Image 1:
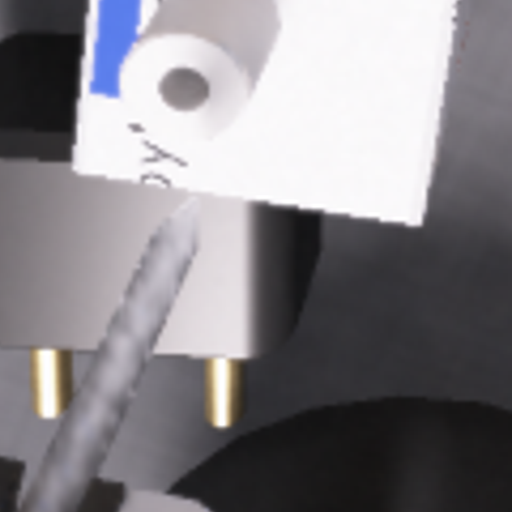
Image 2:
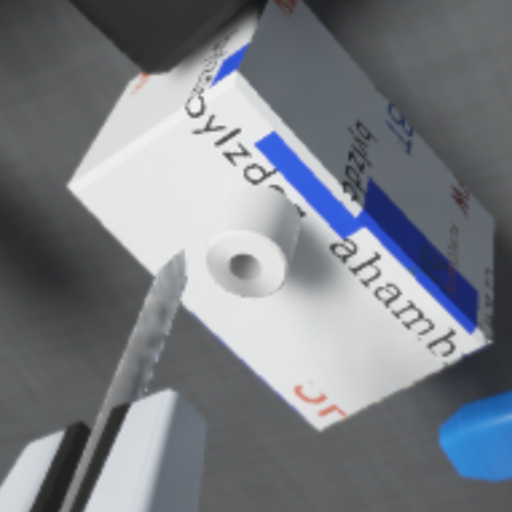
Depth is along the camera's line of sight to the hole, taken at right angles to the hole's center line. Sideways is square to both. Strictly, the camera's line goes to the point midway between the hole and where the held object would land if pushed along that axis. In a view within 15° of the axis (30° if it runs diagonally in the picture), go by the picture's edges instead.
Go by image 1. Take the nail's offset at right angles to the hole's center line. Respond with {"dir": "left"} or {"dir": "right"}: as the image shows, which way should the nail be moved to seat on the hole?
{"dir": "left"}
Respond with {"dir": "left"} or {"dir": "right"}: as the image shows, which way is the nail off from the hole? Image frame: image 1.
{"dir": "right"}
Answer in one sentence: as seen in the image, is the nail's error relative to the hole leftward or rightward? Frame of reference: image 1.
Its error is rightward.
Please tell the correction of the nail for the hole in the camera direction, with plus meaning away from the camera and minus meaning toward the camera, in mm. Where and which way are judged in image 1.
-6.4 mm
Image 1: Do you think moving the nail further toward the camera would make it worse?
No
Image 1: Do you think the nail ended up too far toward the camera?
No
